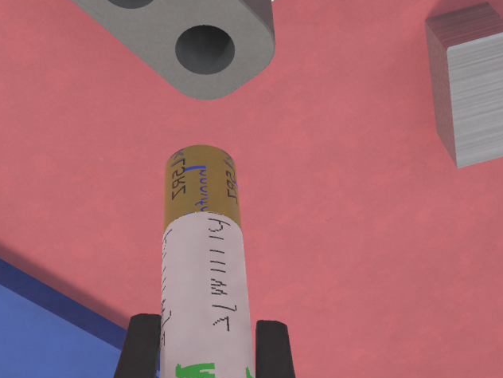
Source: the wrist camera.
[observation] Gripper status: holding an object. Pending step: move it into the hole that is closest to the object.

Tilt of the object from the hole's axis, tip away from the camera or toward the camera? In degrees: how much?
1.1 degrees away
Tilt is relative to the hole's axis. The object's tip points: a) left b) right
a
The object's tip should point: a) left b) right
b
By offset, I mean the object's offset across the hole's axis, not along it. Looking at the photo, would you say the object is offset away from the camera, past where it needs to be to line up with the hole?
No
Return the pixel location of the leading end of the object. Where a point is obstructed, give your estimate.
(200, 170)
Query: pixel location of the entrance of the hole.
(205, 50)
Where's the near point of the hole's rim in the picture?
(206, 24)
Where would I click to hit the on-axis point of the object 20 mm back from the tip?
(203, 248)
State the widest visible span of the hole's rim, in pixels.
60
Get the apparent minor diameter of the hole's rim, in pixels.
49
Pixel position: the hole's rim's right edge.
(234, 51)
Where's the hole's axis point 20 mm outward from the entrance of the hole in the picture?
(203, 101)
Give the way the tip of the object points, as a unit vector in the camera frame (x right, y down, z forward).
[-0.05, -0.64, 0.77]
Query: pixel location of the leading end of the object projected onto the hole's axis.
(200, 175)
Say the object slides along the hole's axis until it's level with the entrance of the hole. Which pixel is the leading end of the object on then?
(205, 46)
